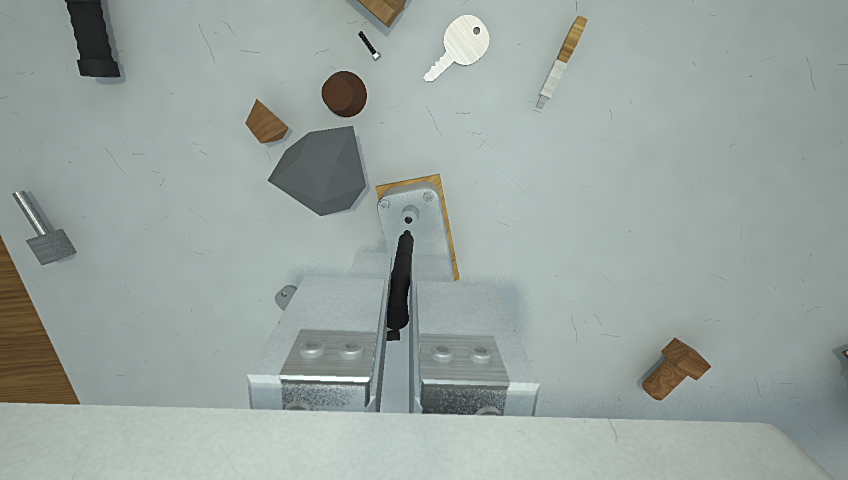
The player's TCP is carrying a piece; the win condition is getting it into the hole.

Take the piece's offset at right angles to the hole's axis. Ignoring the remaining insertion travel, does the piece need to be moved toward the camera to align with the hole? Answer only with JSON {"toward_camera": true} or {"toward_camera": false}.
{"toward_camera": true}

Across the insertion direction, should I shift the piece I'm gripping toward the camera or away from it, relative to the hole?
I should shift it toward the camera.

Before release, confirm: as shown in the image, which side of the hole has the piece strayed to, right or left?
Right

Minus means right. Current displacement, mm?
-1.5 mm

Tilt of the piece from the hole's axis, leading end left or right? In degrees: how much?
3° left
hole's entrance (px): (408, 220)
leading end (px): (407, 233)
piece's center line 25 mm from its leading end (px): (404, 250)
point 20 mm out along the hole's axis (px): (404, 230)
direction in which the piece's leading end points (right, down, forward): [0.01, -0.33, 0.94]
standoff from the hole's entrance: 17.1 mm
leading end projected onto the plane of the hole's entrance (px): (410, 224)
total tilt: 3°
